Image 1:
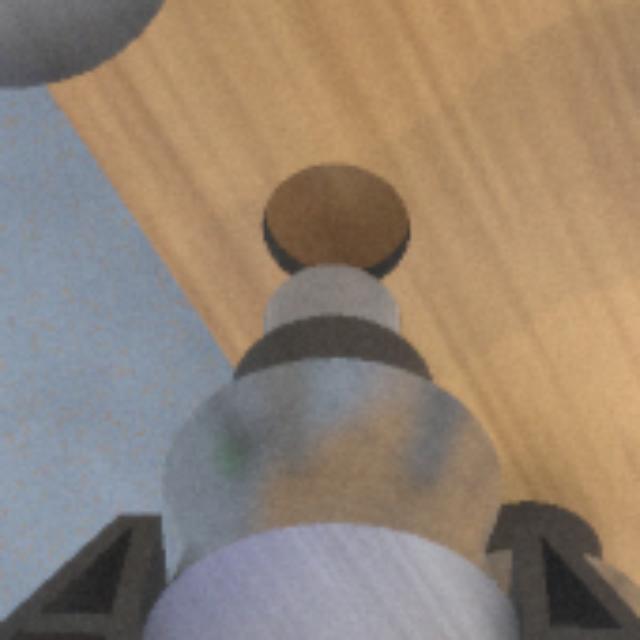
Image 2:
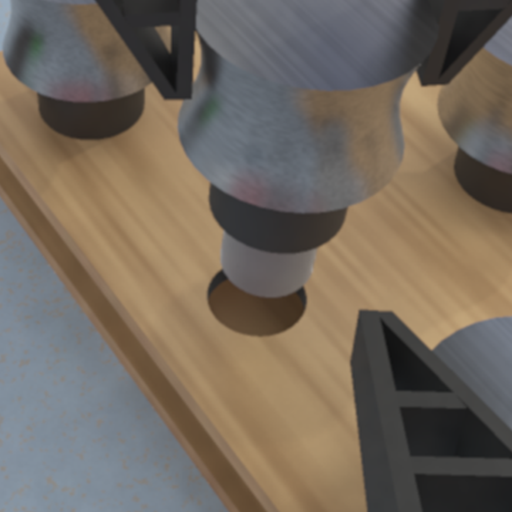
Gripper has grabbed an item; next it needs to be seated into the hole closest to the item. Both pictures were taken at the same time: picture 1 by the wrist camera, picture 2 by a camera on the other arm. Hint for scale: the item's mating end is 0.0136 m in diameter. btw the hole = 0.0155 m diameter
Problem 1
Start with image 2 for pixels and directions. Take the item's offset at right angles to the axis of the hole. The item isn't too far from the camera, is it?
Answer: No, it isn't.
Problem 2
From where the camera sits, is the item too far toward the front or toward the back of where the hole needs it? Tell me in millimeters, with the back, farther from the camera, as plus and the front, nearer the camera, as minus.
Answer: -3.1 mm
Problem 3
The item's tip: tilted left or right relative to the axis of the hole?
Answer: left
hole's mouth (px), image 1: (336, 229)
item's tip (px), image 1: (332, 319)
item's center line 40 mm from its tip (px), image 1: (333, 608)
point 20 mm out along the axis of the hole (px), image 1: (326, 341)
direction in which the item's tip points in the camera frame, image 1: [-0.02, -0.65, 0.76]
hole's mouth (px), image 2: (256, 296)
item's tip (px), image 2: (266, 262)
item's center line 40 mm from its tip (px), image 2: (306, 47)
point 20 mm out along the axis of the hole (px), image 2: (266, 208)
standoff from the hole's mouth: 11.7 mm
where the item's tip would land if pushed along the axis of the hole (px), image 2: (260, 312)
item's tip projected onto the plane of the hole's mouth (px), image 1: (337, 255)
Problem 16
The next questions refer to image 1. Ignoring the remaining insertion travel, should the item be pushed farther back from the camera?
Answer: No.
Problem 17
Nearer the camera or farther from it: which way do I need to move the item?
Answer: Nearer the camera.
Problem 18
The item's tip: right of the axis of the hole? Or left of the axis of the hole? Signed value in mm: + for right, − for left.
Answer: 0.4
